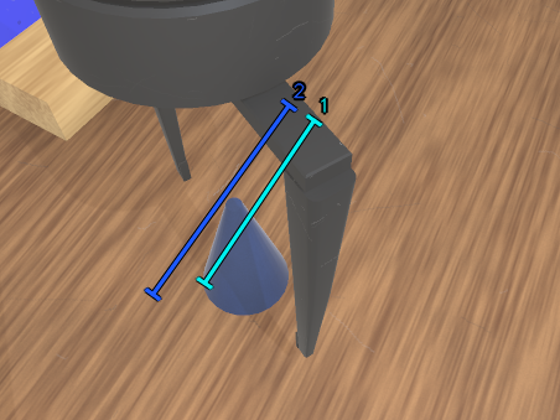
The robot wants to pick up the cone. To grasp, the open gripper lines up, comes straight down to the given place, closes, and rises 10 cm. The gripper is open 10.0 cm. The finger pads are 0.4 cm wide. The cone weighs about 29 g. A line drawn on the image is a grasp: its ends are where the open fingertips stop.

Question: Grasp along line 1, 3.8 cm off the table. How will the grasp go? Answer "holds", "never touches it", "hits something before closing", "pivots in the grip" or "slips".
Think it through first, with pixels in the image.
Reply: Open fingertips: (204, 283) and (314, 120)
Way in: clear.
The fingers overlap it by 2.2 cm from their tips.
Width at the pads: 1.8 cm
Once gripped, the pads press on it about 15° from head-on.
Weight: about 29 g
Center of mass: (242, 257), 0.0 cm horizontally from the middle of where it's gripped
The pads can hold that.
Answer: holds
